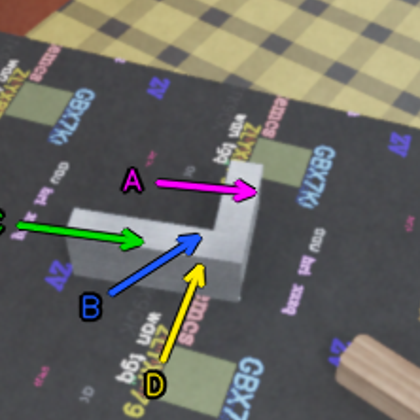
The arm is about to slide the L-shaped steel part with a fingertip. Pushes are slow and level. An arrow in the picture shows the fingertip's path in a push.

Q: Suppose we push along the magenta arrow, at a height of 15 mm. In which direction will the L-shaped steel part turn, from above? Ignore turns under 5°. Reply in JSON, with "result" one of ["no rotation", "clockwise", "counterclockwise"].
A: {"result": "clockwise"}
